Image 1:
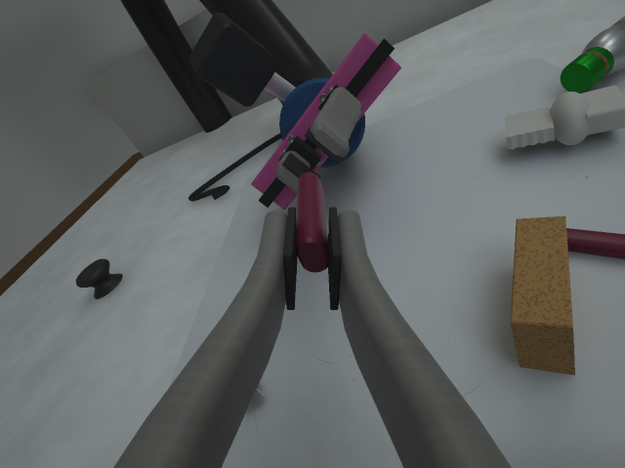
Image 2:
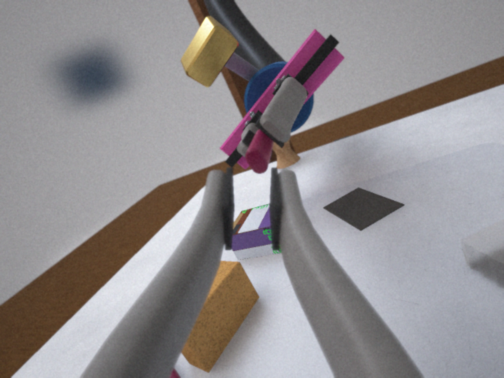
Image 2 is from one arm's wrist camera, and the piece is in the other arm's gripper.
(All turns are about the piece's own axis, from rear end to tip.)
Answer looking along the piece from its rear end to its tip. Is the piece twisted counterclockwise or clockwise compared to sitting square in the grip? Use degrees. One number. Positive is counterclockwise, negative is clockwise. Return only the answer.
19
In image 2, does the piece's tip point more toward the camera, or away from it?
toward
